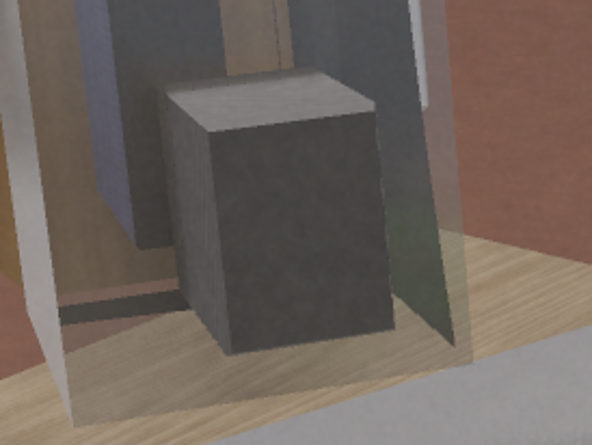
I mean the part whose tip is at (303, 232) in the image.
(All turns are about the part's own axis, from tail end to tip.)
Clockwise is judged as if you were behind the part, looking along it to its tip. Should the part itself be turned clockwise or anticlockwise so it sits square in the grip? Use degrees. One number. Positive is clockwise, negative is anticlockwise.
-3.7
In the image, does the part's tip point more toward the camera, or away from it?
Toward
